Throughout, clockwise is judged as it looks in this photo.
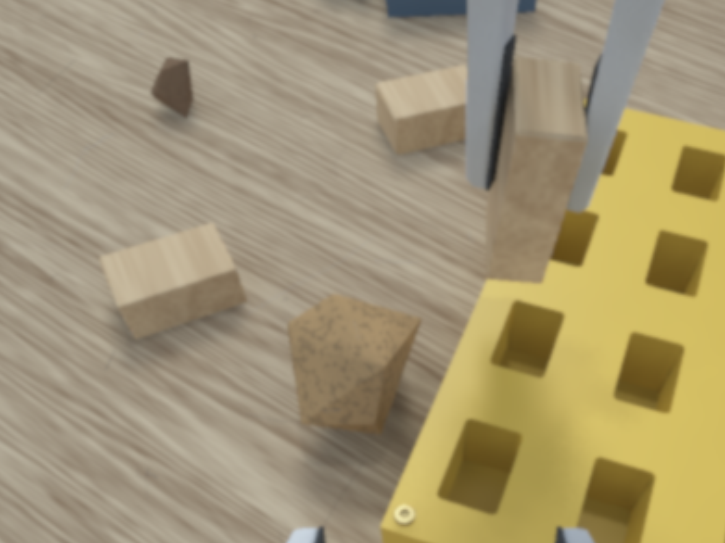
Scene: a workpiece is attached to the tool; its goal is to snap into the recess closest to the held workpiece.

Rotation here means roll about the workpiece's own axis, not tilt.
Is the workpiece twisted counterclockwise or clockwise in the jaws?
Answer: Counterclockwise
